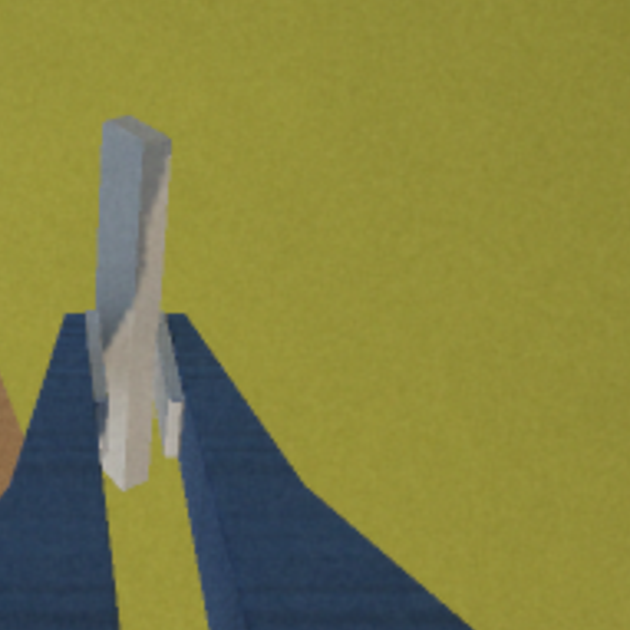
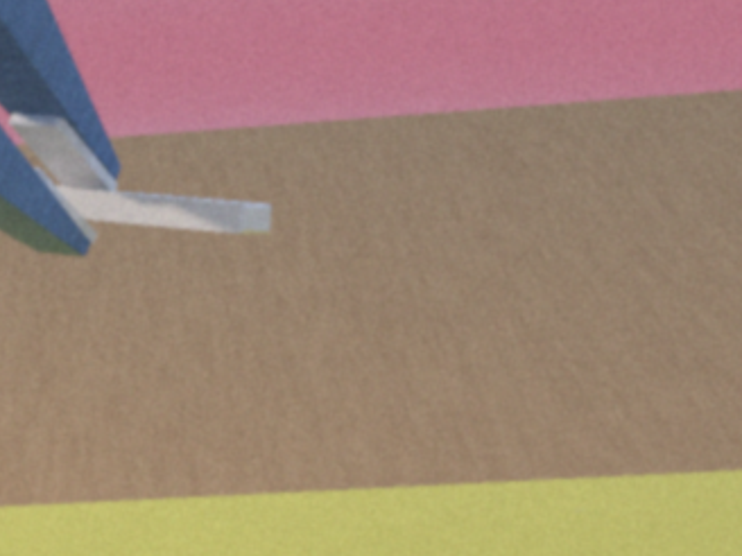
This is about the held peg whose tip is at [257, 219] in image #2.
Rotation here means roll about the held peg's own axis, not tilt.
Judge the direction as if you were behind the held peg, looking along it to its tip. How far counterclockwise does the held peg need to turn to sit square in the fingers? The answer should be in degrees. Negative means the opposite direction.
31
